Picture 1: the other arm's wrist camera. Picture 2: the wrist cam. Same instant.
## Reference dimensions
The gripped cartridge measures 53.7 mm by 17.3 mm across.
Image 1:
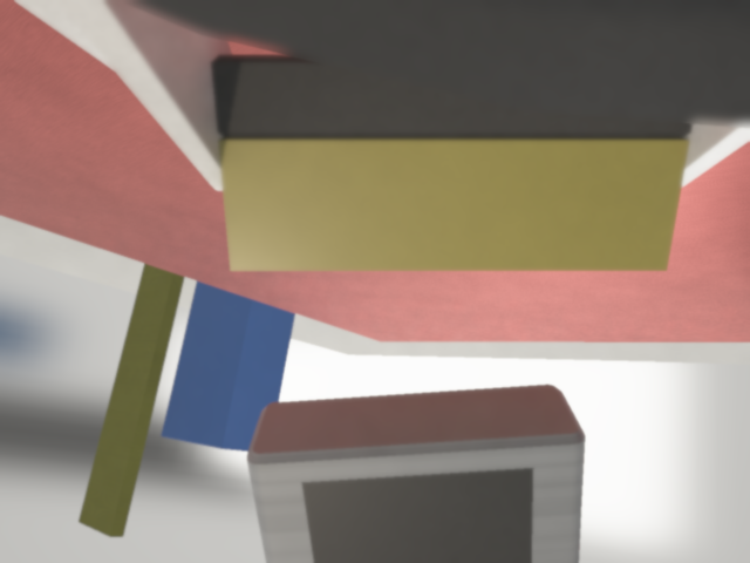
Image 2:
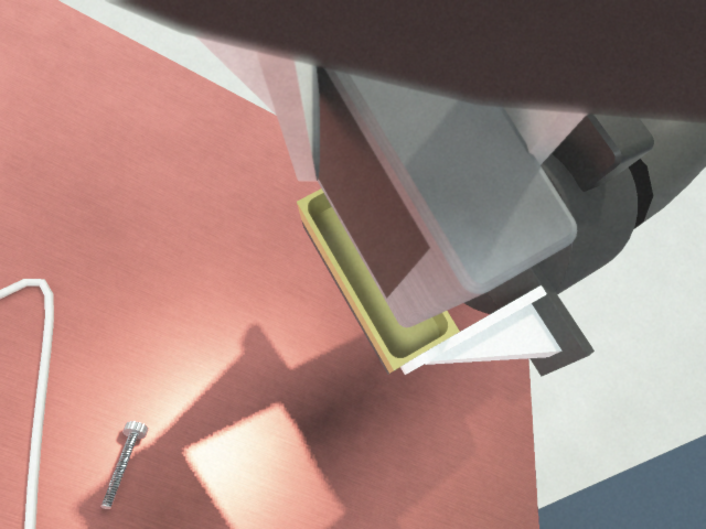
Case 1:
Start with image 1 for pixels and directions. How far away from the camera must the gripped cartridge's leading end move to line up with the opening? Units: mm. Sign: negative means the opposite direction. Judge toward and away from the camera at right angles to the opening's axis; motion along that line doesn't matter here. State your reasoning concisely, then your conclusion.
Image 1: leading end at (412, 416), opening at (441, 246)
Image 2: leading end at (378, 221), opening at (376, 264)
Let g be the gap along the axis, d the offset away from image 1's camera, and s the offset to the right in image 1
s ≈ -3.8 mm
In image 1 it looks 28.5 mm out along the axis: 0.96 g - 0.29 d - 0.01 s = 28.5
In image 2 it looks -1.4 mm across the axis (right is positive): -0.7 d + 0.71 s = -1.4
Solving: g = 29.1 mm, d = -1.9 mm
=> 1.9
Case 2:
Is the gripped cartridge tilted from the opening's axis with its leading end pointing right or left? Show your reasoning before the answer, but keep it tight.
Leading end at (412, 416)
30 mm back along its center line: (421, 554)
If it were straight, that would be at (409, 555)
The difference has a component of 12.0 px right
At about 5.43 px/mm, that's 12.0 / 5.43 = 2.2 mm
Its tail end leans asin(2.2 / 30) = 4° that way, so its leading end points left
=> left
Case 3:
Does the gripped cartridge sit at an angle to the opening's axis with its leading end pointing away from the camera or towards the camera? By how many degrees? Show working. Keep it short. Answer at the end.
Leading end at (412, 416)
30 mm back along its center line: (421, 554)
If it were straight, that would be at (409, 555)
The difference has a component of 1.2 px away from the camera
At about 4.21 px/mm, that's 1.2 / 4.21 = 0.3 mm
Its tail end leans asin(0.3 / 30) = 1° that way, so its leading end points towards the camera
=> towards, 1°
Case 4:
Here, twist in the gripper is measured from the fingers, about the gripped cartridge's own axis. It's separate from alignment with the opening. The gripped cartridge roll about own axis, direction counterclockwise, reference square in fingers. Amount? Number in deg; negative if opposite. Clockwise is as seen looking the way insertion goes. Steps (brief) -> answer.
Across its leading end, its midline runs from (260, 426) to (566, 406)
Square in the fingers, that would run from (265, 474) to (529, 370)
So it's rolled about 29° counterclockwise
=> 29
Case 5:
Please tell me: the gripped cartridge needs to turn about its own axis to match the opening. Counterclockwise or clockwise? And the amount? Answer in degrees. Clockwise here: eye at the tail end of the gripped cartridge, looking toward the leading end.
0°
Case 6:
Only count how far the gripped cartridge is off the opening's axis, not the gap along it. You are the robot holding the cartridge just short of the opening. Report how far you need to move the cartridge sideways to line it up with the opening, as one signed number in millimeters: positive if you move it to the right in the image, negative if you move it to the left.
+3.8 mm
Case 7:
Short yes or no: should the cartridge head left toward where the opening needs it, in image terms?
No
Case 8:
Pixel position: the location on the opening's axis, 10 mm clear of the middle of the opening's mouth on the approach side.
(439, 306)
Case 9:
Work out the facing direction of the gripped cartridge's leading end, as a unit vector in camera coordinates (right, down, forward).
[-0.07, -0.93, -0.36]
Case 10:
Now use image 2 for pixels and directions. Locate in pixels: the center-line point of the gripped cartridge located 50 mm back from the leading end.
(404, 144)
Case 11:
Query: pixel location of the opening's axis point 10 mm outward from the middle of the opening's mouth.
(377, 256)
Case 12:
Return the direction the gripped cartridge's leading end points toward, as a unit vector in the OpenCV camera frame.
[-0.05, 0.17, 0.98]
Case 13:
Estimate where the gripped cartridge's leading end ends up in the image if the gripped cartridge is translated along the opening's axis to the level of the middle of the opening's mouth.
(373, 251)
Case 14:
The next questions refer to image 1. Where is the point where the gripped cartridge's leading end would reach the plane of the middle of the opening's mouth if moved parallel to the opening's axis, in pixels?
(415, 248)
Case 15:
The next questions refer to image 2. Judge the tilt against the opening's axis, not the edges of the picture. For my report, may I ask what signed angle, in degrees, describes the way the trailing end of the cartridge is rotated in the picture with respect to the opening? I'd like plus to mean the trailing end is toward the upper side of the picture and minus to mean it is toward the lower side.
-4°
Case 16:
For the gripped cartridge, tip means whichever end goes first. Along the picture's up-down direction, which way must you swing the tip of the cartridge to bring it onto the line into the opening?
Downward
